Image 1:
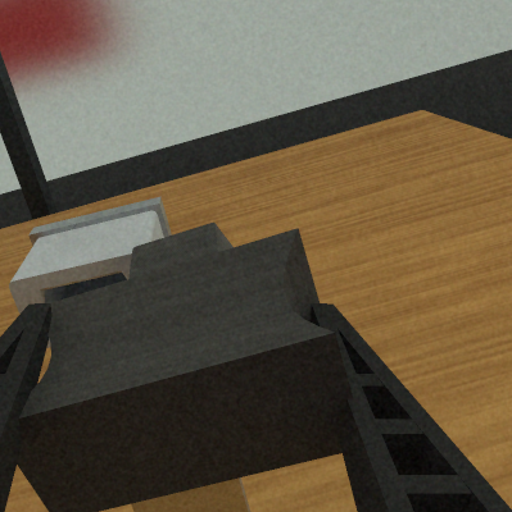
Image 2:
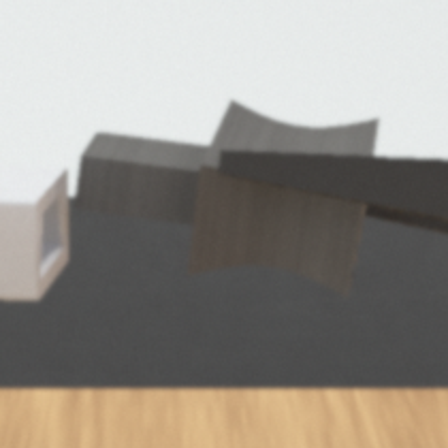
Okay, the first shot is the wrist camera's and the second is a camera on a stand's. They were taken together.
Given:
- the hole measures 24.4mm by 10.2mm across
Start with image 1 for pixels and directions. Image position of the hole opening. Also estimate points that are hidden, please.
(89, 302)

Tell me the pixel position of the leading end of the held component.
(181, 252)

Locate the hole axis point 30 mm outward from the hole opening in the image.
(63, 375)

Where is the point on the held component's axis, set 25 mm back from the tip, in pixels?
(181, 318)

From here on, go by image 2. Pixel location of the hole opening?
(52, 232)

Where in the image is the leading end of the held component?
(85, 167)

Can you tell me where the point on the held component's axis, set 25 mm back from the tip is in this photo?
(212, 183)

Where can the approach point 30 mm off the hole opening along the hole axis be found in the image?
(212, 236)

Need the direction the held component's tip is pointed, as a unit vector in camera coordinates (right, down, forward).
[-0.97, -0.16, 0.17]

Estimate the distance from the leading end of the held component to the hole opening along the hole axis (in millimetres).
2.3 mm

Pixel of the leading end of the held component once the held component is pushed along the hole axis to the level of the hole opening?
(74, 167)

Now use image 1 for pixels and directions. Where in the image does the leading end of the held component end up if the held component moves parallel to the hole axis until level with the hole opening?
(181, 248)

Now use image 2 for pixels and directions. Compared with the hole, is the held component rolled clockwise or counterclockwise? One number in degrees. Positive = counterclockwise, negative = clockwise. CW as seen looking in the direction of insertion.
4.5

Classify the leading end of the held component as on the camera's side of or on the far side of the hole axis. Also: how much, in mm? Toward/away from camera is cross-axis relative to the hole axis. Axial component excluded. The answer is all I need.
Far side, 21.6 mm

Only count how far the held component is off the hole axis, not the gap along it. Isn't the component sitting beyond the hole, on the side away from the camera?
Yes

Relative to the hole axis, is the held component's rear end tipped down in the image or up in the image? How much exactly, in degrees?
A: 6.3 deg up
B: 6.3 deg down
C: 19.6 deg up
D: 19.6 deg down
B

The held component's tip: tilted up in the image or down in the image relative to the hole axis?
Up

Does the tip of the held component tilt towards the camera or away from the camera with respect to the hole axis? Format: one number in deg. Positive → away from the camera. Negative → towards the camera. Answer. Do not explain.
-1.3

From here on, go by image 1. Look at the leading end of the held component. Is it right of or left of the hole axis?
Right

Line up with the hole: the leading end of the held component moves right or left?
Left
